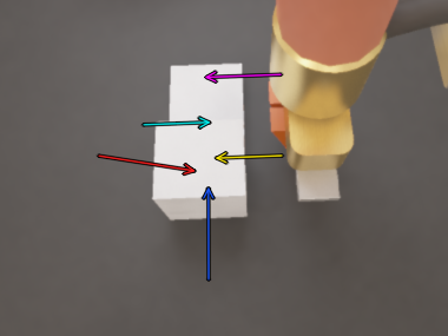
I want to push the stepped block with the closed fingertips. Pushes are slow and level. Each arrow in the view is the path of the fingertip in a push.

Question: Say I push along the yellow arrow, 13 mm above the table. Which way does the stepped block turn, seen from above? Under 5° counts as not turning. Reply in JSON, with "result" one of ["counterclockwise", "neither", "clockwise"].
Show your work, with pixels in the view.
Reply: The push goes from (282, 155) to (216, 158).
In the view, it goes mostly left.
The center of mass is at (205, 153). Projected to the push's height, it's at (206, 158).
The push's line passes through the center of mass.
Pushing left, through the center of mass, slides it with almost no turn.
Answer: {"result": "neither"}
